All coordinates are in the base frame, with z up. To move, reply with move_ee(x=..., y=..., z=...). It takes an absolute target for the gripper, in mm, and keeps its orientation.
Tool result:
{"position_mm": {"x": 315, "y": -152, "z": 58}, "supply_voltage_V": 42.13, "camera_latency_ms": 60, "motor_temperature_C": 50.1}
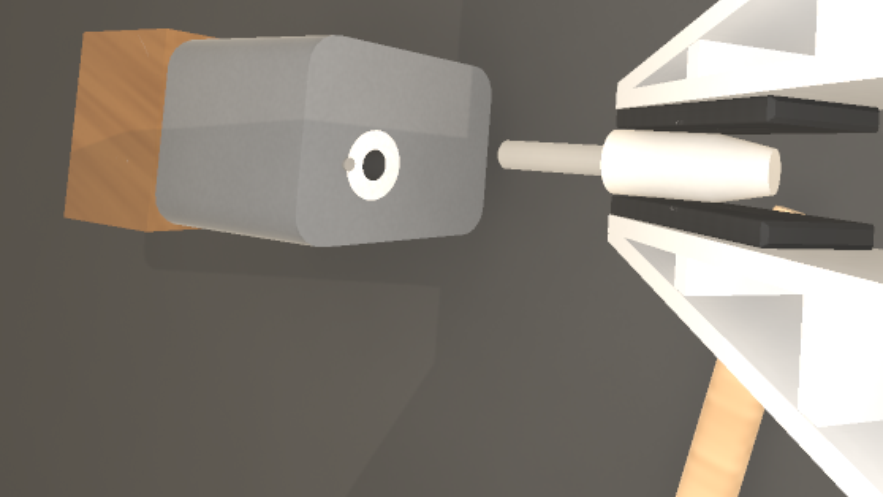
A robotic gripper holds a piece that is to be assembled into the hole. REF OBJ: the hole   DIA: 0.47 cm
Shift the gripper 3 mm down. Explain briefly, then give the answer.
Now at {"x": 315, "y": -152, "z": 58}
Move by {"x": 0, "y": 0, "z": -3}
x: 315 + 0 = 315
y: -152 + 0 = -152
z: 58 - 3 = 55
Answer: move_ee(x=315, y=-152, z=55)
